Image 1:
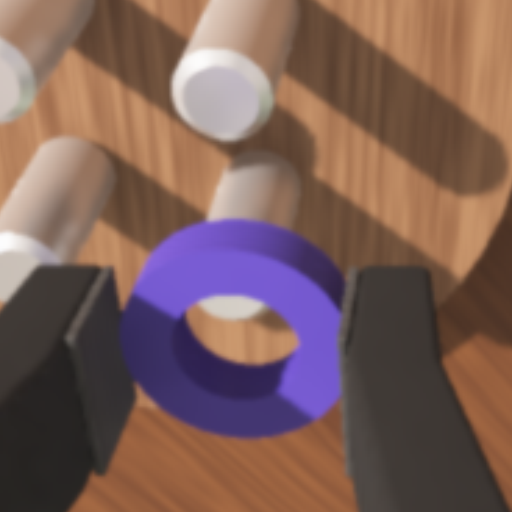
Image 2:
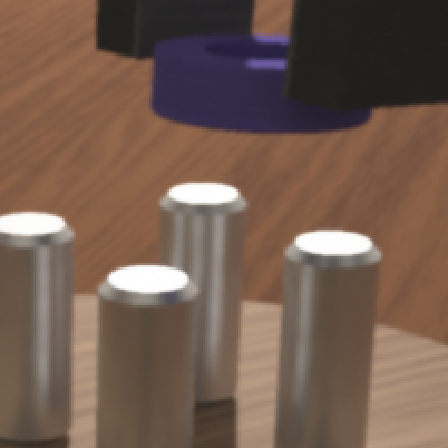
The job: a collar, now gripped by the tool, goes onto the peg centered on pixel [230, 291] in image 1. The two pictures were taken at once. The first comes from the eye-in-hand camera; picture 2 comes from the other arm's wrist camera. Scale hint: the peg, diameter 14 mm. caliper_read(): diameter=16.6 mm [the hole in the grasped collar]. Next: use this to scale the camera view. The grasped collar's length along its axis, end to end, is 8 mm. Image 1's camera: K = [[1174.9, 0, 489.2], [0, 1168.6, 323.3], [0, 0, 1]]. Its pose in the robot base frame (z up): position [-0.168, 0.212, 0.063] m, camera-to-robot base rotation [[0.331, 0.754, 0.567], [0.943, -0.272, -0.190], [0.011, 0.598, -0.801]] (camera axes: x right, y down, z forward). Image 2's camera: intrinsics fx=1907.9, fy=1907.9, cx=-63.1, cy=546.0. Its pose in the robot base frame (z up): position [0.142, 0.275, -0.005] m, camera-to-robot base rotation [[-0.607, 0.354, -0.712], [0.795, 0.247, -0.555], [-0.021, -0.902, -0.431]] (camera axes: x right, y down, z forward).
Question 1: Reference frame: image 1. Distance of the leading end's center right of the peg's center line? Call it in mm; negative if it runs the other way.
3.1

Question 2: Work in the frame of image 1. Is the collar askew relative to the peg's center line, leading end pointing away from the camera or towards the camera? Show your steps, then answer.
Leading end at (247, 314)
10 mm back along its center line: (233, 356)
If it were straight, that would be at (235, 360)
The difference has a component of 2.8 px towards the camera
At about 6.0 px/mm, that's 2.8 / 6.0 = 0.5 mm
Its rear end leans asin(0.5 / 10) = 3° that way, so its leading end points away from the camera
=> away

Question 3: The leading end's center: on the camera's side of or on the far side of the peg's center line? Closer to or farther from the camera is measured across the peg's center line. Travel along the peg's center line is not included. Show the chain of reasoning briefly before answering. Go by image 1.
Image 1: leading end at (247, 314), peg at (230, 291)
Image 2: leading end at (259, 113), peg at (148, 278)
Let g be the gap along the axis, d the offset away from image 1's camera, and s the offset to the right in image 1
s ≈ 3.1 mm
In image 1 it looks 2.3 mm out along the axis: 0.6 g + 0.8 d - 0.01 s = 2.3
In image 2 it looks 22.4 mm out along the axis: 0.95 g - 0.1 d - 0.28 s = 22.4
Solving: g = 23.0 mm, d = -14.3 mm
=> camera's side

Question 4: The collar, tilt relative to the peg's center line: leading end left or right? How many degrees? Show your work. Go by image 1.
Leading end at (247, 314)
10 mm back along its center line: (233, 356)
If it were straight, that would be at (235, 360)
The difference has a component of 2.6 px left
At about 7.98 px/mm, that's 2.6 / 7.98 = 0.3 mm
Its rear end leans asin(0.3 / 10) = 2° that way, so its leading end points right
=> 2° right
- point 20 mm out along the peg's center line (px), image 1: (207, 371)
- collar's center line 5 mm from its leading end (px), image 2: (262, 76)
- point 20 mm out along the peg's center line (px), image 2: (152, 137)
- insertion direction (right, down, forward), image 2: [0.02, 0.90, 0.43]
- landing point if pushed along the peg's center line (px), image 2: (251, 275)
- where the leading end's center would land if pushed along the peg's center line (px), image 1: (271, 224)
